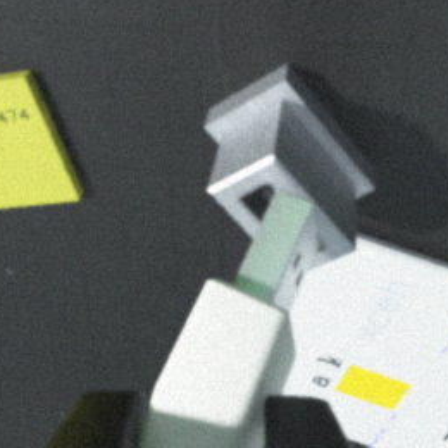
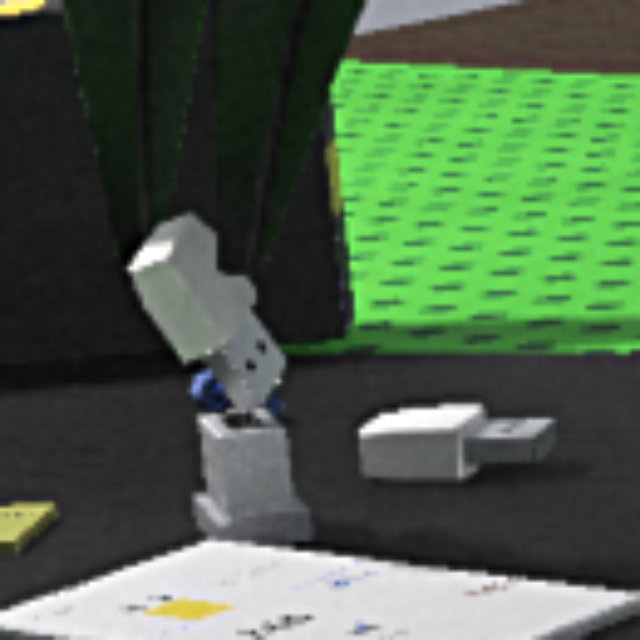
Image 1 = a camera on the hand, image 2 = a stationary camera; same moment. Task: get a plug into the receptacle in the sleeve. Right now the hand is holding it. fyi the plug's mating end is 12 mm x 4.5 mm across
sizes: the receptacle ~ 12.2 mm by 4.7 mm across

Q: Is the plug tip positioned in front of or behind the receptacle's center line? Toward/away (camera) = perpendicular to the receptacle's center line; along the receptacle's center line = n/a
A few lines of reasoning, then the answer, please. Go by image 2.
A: Image 2: tip at [264, 388], receptacle at [241, 421]
Image 1: tip at [298, 218], receptacle at [282, 222]
Let g be the gap along the axis, d the offset away from image 2's camera, and s the offset to the right in image 2
s ≈ 4.1 mm
In image 2 it looks 4.6 mm out along the axis: 0.98 g + 0.2 d = 4.6
In image 1 it looks -0.7 mm out along the axis: 0.69 g - 0.61 d - 0.38 s = -0.7
Solving: g = 4.0 mm, d = 3.2 mm
Final answer: Behind
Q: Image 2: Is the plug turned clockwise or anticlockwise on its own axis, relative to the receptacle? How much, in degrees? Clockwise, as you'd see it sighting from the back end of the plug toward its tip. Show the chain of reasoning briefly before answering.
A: Across its tip, its midline runs from [253, 392] to [276, 384]
Matched to the receptacle, that would run from [252, 396] to [276, 379]
So it's rolled about 38° clockwise
Final answer: Clockwise, 38°
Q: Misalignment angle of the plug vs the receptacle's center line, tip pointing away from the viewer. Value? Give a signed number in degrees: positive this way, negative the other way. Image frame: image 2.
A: 12
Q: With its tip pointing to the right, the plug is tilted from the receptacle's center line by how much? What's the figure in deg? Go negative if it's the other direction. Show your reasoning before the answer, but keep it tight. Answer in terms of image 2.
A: Tip at [264, 388]
20 mm back along its center line: [193, 288]
If it were straight, that would be at [250, 261]
The difference has a component of 58.9 px to the left
At about 6.53 px/mm, that's 58.9 / 6.53 = 9.0 mm
Its back end leans asin(9.0 / 20) = 27° that way, so its tip points to the right
Final answer: 27
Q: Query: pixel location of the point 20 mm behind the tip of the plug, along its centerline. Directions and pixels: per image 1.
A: [223, 391]
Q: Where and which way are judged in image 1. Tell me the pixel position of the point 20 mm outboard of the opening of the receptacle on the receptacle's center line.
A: [266, 365]
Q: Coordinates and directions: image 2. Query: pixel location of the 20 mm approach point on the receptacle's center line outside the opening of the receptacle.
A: [226, 294]
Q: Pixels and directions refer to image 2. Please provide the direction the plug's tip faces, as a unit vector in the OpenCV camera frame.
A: [0.54, 0.76, 0.36]
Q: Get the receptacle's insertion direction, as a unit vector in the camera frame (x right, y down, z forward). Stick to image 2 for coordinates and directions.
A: [0.11, 0.97, 0.19]
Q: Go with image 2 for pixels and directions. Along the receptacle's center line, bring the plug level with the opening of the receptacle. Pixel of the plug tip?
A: [267, 414]
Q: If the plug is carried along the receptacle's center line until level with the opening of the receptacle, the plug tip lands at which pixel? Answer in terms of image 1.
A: [300, 195]
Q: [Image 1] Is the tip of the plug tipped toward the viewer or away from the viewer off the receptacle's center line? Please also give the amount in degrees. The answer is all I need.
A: Toward, 24°
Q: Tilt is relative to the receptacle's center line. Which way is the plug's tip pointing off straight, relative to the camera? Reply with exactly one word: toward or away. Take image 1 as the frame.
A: toward
